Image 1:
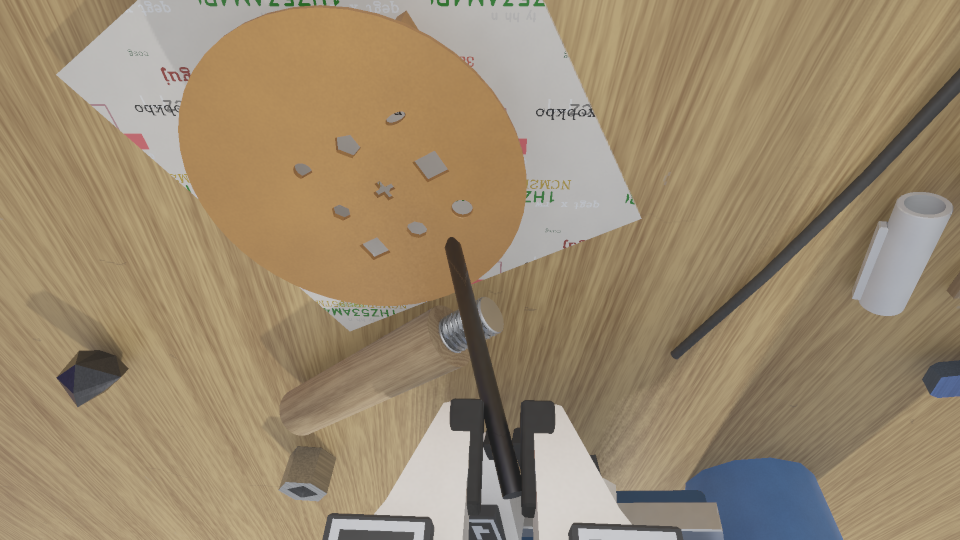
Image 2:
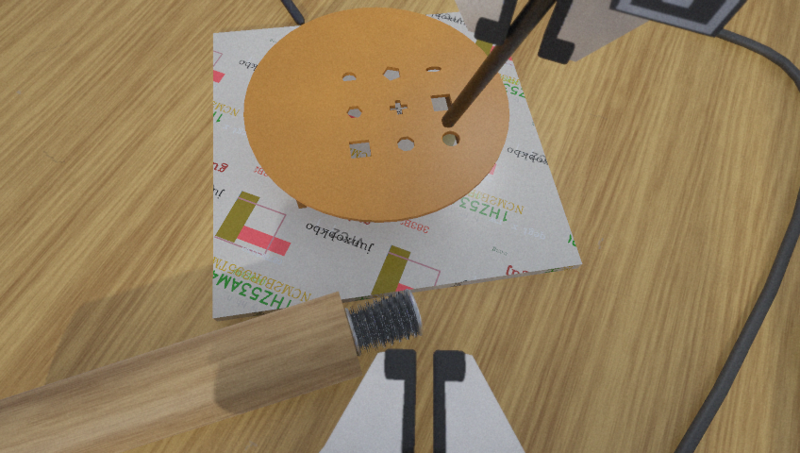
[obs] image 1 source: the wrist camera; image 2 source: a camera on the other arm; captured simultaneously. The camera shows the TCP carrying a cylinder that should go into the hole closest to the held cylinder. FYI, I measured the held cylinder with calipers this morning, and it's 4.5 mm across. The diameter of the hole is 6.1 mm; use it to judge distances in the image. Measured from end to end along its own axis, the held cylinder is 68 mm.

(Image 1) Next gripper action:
Swing the cylinder's tail end 16° left and 6° towards the camera, pivoting on its tip. Move the cylinder 2.0 mm right and 3.1 mm towards the camera. Then push it straight in.
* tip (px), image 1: [451, 239]
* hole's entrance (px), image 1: [462, 209]
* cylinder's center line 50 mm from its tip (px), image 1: [492, 409]
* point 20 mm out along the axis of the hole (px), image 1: [456, 255]
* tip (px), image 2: [445, 124]
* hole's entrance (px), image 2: [451, 138]
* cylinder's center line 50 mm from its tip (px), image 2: [515, 34]
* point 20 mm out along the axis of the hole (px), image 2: [459, 100]
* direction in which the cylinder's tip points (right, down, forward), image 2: [-0.22, 0.20, 0.95]
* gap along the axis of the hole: 10.2 mm
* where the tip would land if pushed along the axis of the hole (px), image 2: [441, 142]
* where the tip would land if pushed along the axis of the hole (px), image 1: [454, 216]
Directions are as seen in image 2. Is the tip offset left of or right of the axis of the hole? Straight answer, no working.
left
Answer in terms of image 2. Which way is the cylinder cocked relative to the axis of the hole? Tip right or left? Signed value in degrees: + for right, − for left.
-13
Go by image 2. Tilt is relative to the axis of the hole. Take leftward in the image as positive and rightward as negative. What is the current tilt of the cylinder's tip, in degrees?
13°
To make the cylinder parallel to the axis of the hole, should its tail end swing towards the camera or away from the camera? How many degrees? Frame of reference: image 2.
away, 10°
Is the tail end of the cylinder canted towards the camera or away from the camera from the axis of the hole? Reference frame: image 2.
towards
